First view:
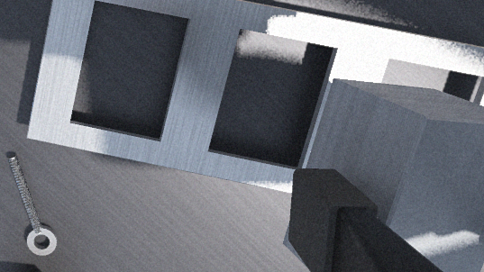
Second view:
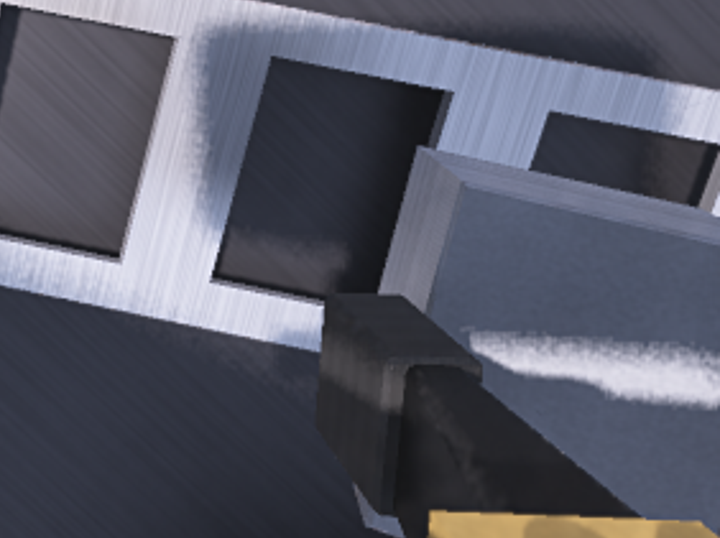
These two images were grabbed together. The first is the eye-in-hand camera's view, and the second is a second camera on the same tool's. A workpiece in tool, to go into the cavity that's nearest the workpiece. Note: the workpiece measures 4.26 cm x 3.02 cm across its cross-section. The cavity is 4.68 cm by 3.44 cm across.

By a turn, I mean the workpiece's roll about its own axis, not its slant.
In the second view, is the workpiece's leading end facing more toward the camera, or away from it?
away

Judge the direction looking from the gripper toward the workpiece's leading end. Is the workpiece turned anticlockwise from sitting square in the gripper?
no

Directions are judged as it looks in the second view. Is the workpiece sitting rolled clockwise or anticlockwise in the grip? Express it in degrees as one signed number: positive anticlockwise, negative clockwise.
-11

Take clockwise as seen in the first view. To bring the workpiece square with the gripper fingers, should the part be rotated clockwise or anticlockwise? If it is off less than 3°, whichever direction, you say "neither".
anticlockwise
